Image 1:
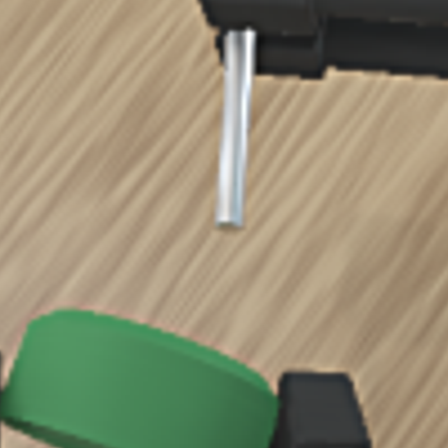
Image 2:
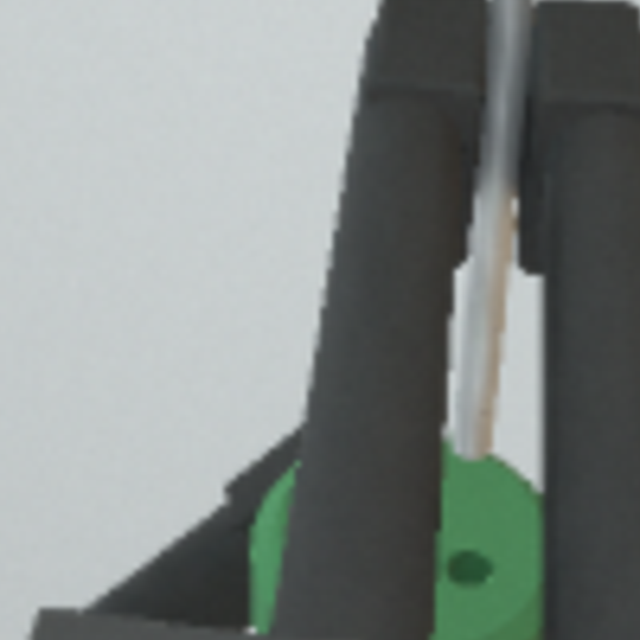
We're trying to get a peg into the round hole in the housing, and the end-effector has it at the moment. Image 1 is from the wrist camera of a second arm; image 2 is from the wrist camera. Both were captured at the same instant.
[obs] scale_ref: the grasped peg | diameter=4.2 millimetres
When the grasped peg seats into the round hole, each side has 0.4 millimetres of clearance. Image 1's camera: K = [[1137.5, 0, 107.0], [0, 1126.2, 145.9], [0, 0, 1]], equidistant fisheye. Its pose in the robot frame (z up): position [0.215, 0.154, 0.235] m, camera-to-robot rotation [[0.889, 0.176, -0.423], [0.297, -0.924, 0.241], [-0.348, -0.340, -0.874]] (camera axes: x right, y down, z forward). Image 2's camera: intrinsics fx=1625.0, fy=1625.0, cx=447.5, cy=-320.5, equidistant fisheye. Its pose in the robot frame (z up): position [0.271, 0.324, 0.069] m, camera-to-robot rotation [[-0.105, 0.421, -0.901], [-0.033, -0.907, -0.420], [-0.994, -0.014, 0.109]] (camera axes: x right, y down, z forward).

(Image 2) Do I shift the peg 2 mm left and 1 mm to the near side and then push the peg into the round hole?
No. That move goes the wrong way. Tilt the peg's tail end 14° to the near side, pivoting on its tip. Move the peg 2 mm right and 1 mm to the near side. Then guide it straight in.
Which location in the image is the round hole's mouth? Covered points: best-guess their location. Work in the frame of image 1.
(192, 370)
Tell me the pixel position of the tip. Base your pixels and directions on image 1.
(229, 228)
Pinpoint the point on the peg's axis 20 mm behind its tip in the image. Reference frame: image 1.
(236, 105)
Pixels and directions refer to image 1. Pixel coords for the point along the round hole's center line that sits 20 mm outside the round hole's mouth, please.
(235, 242)
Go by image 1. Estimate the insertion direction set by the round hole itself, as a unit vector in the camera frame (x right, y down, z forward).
[-0.33, 0.88, -0.33]
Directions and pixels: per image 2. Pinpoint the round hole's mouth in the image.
(469, 567)
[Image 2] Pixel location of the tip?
(471, 448)
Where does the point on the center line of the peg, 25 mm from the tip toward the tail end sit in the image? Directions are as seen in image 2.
(489, 249)
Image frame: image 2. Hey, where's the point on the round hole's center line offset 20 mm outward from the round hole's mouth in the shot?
(484, 465)
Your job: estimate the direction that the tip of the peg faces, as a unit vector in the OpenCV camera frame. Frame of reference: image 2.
[-0.06, 0.98, 0.20]
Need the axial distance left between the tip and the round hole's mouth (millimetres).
21
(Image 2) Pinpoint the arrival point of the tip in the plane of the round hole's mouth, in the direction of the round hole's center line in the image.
(456, 558)
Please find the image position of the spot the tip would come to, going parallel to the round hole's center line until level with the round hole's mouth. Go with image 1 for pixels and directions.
(182, 366)
